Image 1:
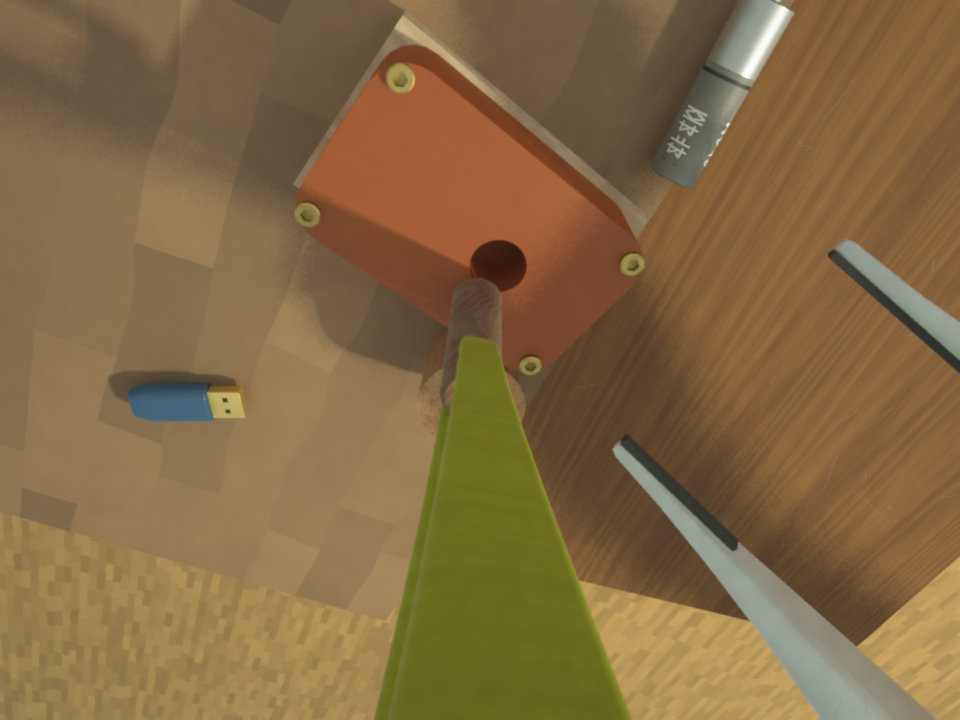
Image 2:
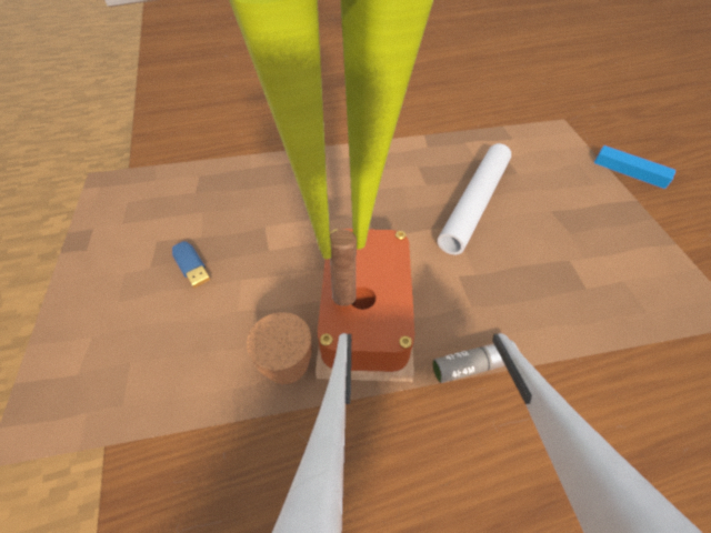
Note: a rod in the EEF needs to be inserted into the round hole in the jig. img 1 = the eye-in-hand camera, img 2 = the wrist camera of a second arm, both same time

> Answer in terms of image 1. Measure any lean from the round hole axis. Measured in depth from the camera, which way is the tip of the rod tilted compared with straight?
Away from the camera
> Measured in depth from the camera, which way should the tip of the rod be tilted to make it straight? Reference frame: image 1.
Toward the camera
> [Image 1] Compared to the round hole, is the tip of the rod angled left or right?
Right.
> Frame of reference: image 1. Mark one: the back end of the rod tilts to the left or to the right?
left
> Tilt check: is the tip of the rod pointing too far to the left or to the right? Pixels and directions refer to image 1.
right
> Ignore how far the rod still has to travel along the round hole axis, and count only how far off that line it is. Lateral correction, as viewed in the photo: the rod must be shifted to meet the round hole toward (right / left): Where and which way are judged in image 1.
Right
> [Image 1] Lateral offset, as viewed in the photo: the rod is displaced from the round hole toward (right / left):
Left
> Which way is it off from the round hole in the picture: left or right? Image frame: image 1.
Left
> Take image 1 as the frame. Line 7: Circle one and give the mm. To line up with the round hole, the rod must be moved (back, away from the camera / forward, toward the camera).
Forward, toward the camera, 8.8 mm
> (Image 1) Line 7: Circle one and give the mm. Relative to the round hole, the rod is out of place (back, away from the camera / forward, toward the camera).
Back, away from the camera, 8.8 mm
